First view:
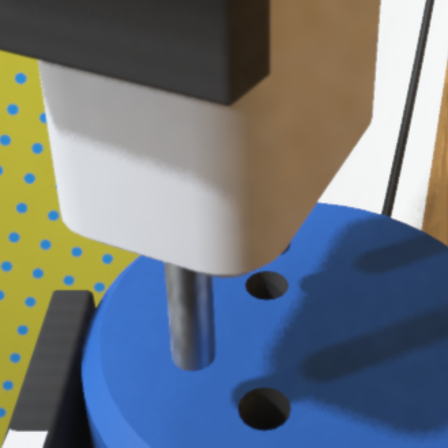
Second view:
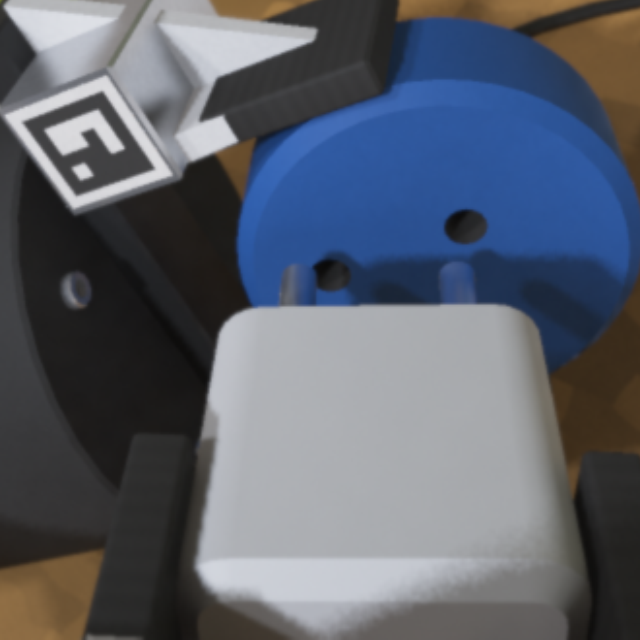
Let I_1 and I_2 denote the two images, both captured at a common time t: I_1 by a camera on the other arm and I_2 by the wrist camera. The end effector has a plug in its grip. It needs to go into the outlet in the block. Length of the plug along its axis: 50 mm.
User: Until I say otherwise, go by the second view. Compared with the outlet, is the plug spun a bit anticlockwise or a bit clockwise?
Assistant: clockwise
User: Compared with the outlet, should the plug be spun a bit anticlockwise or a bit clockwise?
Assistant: anticlockwise
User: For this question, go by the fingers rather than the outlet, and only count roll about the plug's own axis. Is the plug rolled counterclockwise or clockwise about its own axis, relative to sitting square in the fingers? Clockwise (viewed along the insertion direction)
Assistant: Counterclockwise
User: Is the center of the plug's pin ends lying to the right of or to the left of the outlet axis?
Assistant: Left
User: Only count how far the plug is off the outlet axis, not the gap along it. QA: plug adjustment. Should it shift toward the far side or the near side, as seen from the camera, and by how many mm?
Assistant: Far side, 2.4 mm
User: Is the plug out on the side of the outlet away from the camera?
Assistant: No
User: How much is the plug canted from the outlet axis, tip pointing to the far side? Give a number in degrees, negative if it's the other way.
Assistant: +0.1
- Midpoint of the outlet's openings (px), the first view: (265, 340)
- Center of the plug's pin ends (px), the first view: (236, 297)
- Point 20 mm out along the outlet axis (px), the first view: (265, 195)
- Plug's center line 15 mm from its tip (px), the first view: (233, 181)
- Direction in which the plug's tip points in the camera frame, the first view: [0.00, 0.89, 0.45]
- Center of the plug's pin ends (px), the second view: (377, 274)
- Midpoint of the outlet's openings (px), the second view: (396, 251)
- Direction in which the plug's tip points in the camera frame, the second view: [0.03, -0.53, 0.85]
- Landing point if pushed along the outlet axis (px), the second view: (377, 237)
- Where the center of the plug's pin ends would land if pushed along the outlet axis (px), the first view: (238, 348)
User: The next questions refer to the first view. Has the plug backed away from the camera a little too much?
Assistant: No
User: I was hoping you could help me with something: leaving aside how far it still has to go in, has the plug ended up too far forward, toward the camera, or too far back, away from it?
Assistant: forward
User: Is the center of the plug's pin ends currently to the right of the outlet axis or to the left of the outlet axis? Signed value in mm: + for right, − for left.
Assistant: -3.2
